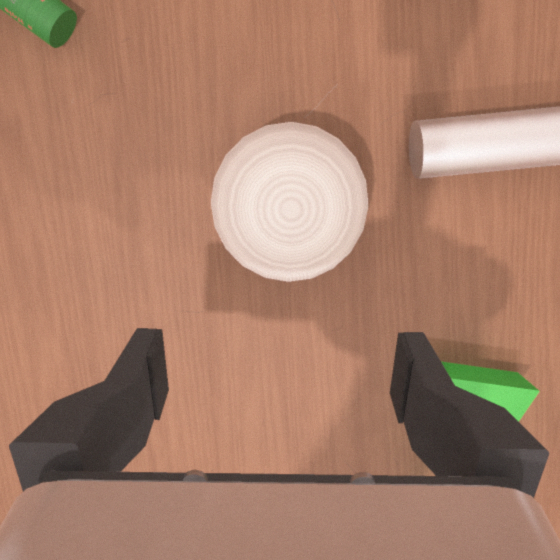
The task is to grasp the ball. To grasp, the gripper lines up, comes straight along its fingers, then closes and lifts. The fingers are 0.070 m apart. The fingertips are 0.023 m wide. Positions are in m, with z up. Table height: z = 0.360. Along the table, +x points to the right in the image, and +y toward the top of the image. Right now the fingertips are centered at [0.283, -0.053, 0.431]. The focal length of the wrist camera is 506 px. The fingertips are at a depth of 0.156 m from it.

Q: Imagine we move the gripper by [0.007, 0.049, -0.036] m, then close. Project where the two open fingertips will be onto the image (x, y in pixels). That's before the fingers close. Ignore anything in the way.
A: [200, 194] and [396, 196]

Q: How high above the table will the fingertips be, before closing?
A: 0.035 m

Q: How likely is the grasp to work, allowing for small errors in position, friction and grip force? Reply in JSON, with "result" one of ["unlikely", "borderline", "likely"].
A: {"result": "likely"}

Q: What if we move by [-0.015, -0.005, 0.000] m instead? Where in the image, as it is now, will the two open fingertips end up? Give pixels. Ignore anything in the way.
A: [119, 373] and [345, 377]

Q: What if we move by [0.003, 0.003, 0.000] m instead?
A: [173, 350] and [402, 353]

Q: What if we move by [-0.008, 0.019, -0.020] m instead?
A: [153, 284] and [359, 287]

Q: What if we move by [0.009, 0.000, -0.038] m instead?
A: [212, 323] and [396, 326]

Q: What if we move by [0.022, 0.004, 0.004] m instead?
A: [235, 351] and [470, 354]

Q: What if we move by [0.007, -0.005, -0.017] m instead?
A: [198, 355] and [402, 358]

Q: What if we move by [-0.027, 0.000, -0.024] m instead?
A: [104, 335] and [302, 338]

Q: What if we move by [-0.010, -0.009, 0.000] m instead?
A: [134, 386] and [358, 390]
